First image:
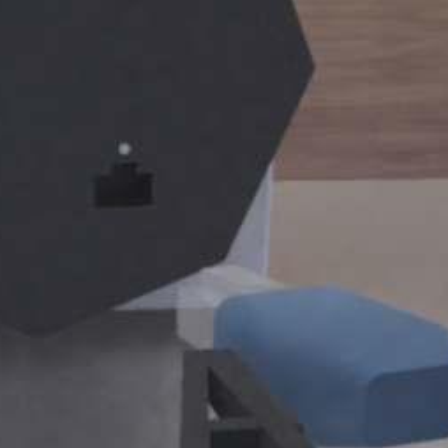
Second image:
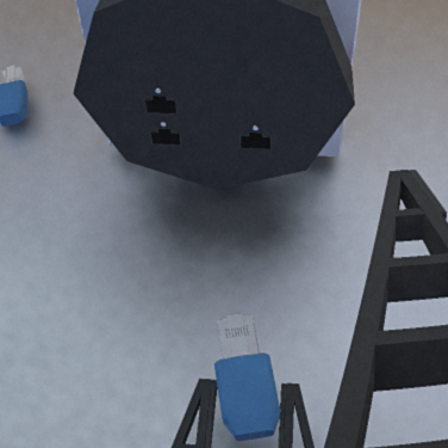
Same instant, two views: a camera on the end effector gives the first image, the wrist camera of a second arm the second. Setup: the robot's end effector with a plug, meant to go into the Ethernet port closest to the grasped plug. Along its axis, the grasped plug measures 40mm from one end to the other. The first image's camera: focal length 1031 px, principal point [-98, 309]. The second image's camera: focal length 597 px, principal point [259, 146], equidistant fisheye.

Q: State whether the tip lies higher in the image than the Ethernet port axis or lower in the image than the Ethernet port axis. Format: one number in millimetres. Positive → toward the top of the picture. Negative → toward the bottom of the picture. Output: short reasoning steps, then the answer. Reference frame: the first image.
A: Tip at [216, 306], Ethernet port at [123, 190]
Gap along the axis ≈ 77.9 mm
Pushed straight in, it lands at [114, 207]
Its miss has a component of 16.7 px toward the bottom of the picture
Scale that way ≈ 4.82 px/mm
Offset = 16.7 / 4.82 = 3.5 mm
Answer: -3.5
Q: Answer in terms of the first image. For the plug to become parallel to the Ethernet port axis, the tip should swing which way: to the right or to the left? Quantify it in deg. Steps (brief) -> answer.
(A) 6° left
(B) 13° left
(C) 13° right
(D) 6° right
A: Tip at [216, 306]
30 mm back along its center line: [354, 375]
If it were straight, that would be at [293, 380]
The difference has a component of 63.8 px to the right
At about 9.43 px/mm, that's 63.8 / 9.43 = 6.8 mm
Its back end leans asin(6.8 / 30) = 13° that way, so its tip points to the left
Answer: C
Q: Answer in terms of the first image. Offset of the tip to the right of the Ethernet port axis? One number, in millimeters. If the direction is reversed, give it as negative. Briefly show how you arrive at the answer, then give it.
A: Tip at [216, 306], Ethernet port at [123, 190]
Gap along the axis ≈ 77.9 mm
Pushed straight in, it lands at [114, 207]
Its miss has a component of 7.6 px to the left
Scale that way ≈ 4.85 px/mm
Offset = 7.6 / 4.85 = 1.6 mm
Answer: -1.6
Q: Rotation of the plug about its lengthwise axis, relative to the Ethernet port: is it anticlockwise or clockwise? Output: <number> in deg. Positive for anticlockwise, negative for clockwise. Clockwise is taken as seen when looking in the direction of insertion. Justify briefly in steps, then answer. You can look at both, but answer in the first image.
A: Across its tip, its midline runs from [216, 337] to [217, 274]
Matched to the Ethernet port, that would run from [215, 337] to [218, 274]
So it's rolled about 2° anticlockwise
Answer: 2
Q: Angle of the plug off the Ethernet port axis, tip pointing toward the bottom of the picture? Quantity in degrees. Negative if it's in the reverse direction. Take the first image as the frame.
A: 1
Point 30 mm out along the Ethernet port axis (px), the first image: [154, 216]
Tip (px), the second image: [235, 321]
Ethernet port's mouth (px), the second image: [255, 142]
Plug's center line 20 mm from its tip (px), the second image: [244, 377]
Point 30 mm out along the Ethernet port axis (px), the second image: [250, 201]
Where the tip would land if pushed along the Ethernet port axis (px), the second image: [251, 148]
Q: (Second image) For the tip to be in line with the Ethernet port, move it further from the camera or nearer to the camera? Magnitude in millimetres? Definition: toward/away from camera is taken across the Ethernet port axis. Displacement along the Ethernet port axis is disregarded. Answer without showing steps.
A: 3.5 mm nearer
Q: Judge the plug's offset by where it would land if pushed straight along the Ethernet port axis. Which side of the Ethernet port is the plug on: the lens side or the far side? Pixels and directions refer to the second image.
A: the far side
